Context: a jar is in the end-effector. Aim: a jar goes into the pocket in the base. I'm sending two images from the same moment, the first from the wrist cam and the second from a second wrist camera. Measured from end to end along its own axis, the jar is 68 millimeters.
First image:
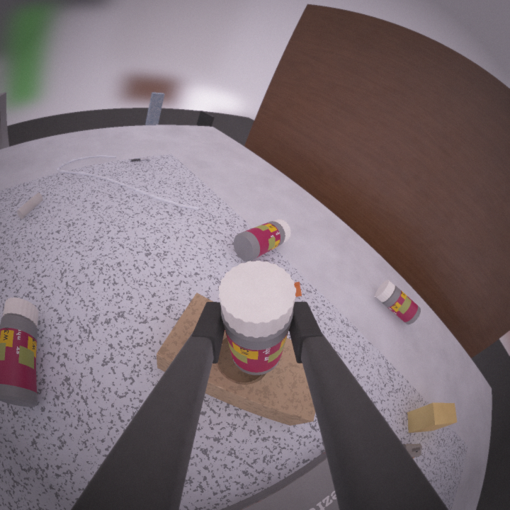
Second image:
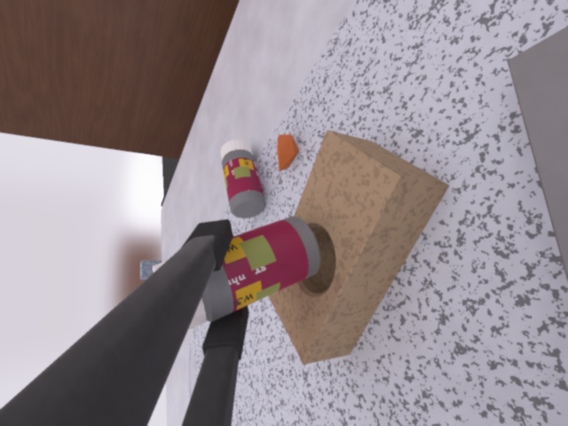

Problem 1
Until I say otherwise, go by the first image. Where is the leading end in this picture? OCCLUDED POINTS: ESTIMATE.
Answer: (256, 352)
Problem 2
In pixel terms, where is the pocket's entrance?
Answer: (242, 356)
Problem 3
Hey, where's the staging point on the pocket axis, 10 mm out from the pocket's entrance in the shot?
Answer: (248, 351)
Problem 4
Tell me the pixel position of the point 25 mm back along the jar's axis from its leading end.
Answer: (256, 336)
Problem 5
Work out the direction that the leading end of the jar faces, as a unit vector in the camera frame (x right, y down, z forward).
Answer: [0.00, 0.71, 0.71]
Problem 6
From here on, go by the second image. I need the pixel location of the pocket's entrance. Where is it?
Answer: (312, 259)
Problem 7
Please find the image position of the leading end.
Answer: (304, 244)
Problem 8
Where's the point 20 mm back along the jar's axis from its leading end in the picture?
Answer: (269, 258)
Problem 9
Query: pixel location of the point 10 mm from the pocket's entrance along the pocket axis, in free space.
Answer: (295, 259)
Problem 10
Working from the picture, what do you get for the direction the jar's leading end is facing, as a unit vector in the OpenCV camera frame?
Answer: [0.85, -0.28, 0.45]
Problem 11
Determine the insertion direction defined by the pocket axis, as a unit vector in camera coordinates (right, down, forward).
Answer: [0.85, 0.07, 0.52]
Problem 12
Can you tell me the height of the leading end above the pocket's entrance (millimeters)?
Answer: 4.8
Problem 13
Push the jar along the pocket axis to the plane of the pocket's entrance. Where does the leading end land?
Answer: (312, 244)
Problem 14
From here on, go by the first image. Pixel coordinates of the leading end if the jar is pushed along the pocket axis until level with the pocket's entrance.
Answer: (253, 355)
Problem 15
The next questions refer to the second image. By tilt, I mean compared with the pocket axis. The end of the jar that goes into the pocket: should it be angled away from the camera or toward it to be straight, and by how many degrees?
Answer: Away from the camera, 5°
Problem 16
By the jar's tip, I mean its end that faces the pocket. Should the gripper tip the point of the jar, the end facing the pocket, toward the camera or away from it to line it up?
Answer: Away from it
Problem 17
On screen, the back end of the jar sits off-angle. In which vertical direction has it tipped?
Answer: Down
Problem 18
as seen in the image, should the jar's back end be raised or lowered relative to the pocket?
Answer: it should be raised.
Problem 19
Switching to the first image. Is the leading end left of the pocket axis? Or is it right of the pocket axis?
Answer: Right
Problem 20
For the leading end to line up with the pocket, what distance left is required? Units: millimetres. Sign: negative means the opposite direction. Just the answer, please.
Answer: +7.2
